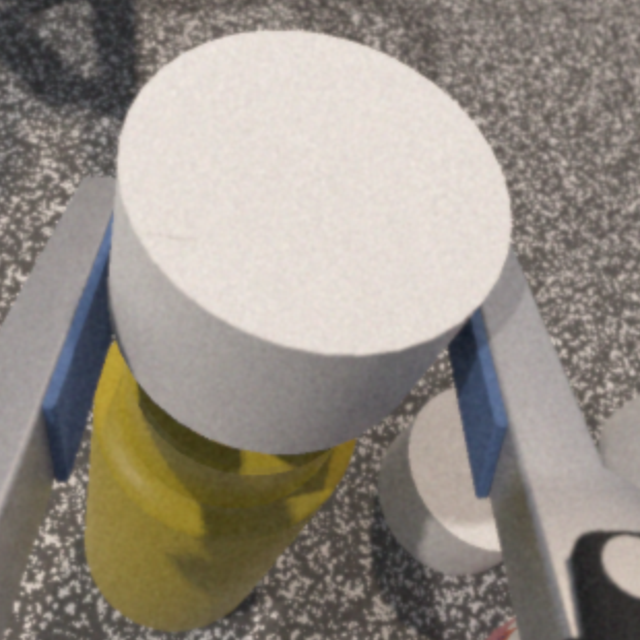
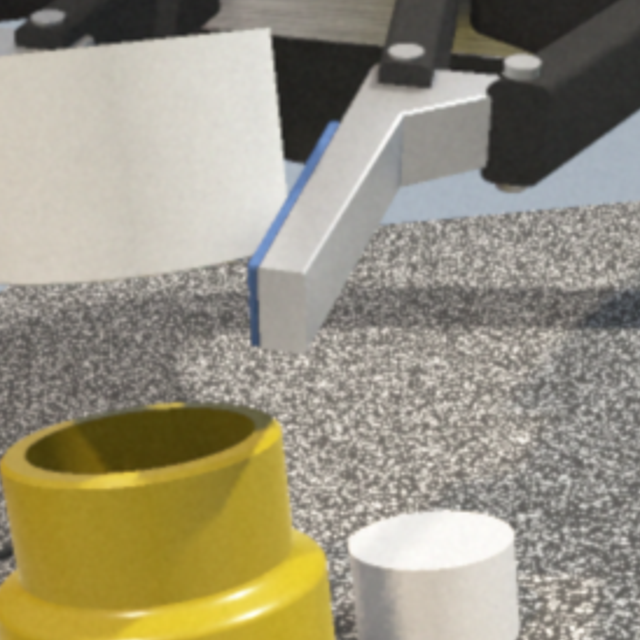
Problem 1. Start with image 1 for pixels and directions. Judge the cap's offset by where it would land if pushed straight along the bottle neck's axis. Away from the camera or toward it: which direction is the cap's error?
Toward the camera.
